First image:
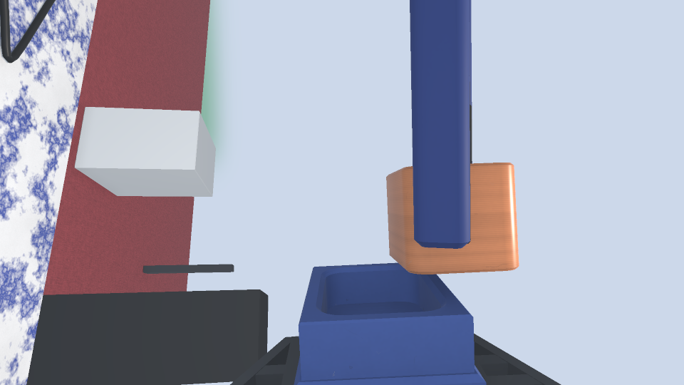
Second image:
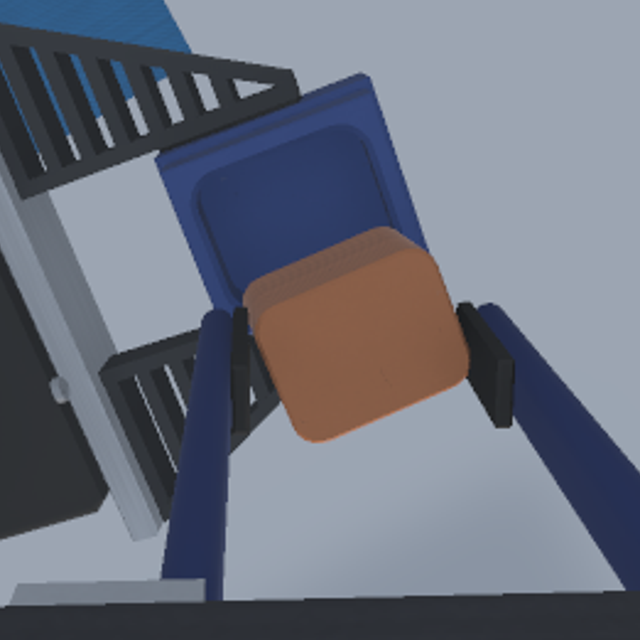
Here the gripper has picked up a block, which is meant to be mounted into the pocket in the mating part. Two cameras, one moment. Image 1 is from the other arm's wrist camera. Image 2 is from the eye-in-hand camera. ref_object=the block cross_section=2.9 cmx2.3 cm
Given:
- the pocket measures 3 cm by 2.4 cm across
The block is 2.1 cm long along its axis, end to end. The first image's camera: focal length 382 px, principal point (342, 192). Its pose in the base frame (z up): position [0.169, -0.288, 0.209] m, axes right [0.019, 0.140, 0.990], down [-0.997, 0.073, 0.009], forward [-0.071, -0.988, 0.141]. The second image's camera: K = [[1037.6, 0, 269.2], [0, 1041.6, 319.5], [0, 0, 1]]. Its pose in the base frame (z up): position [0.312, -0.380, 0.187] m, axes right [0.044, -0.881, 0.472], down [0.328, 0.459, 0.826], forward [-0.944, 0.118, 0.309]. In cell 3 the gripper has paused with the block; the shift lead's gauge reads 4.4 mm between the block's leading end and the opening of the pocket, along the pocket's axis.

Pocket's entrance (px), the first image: (376, 285)
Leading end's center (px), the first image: (446, 261)
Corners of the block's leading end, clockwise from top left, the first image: (389, 255), (470, 251), (523, 270), (412, 275)
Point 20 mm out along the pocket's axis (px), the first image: (372, 197)
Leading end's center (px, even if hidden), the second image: (340, 314)
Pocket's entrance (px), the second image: (297, 221)
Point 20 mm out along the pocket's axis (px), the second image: (302, 246)
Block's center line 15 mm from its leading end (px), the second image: (357, 337)
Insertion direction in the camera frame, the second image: [-0.01, -0.27, 0.96]
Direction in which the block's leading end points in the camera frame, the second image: [-0.11, -0.24, 0.96]
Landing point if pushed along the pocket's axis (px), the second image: (338, 307)
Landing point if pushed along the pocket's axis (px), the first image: (446, 280)

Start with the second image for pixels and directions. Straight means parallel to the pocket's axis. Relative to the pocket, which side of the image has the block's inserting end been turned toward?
Left

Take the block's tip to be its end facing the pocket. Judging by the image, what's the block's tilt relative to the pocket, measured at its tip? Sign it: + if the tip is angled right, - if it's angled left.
-6°

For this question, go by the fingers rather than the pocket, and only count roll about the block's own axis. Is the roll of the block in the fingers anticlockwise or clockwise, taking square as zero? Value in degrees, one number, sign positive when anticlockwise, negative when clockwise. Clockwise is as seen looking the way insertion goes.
21

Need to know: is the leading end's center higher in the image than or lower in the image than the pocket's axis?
Lower

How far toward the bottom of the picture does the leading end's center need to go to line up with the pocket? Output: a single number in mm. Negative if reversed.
-14.9

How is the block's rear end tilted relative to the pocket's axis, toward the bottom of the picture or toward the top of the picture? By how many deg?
Up, 2°

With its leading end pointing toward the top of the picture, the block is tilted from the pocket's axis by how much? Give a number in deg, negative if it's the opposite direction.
-2

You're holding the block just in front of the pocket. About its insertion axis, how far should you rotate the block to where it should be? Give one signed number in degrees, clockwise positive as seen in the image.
+2°

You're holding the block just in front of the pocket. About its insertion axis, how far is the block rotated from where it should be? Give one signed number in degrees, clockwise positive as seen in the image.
-2°

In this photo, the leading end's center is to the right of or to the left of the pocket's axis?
Right

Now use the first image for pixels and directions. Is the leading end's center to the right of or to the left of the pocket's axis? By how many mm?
Right, 16.0 mm

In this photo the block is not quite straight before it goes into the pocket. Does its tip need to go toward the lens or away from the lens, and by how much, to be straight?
Away from the lens, 6°

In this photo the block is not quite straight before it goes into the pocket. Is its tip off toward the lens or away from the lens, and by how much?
Toward the lens, 6°
